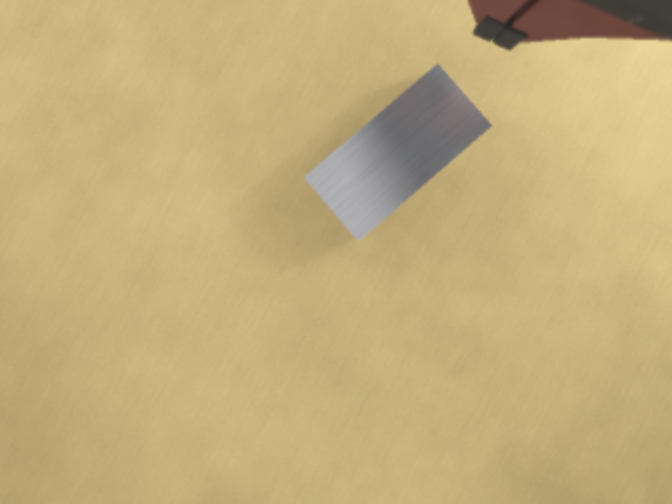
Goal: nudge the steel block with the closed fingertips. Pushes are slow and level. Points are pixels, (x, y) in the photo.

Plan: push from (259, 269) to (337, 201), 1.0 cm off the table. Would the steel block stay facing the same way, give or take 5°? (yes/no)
yes
